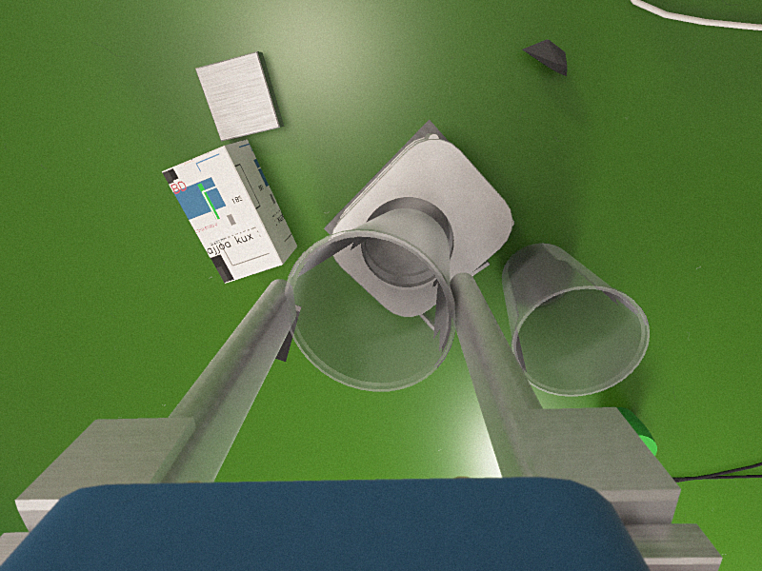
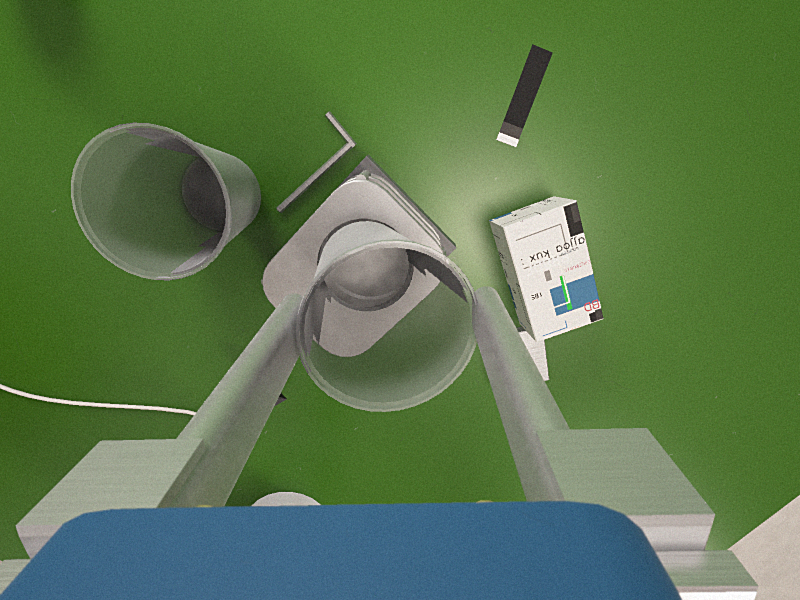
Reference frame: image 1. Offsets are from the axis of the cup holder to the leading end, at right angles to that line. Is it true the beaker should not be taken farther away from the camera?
Yes

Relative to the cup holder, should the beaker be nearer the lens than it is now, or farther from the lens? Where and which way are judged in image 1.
Nearer

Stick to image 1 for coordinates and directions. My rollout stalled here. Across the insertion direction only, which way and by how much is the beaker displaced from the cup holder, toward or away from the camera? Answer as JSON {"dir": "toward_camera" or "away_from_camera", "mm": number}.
{"dir": "away_from_camera", "mm": 2.1}

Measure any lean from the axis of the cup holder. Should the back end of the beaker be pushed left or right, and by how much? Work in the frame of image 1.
Right, 12°

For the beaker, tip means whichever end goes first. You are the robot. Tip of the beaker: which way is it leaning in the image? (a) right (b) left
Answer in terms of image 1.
a

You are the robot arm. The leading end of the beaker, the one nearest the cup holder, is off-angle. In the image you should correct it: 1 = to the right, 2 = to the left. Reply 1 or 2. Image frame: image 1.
2

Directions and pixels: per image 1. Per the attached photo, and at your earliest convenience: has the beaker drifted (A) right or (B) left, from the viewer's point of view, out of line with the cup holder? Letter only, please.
B
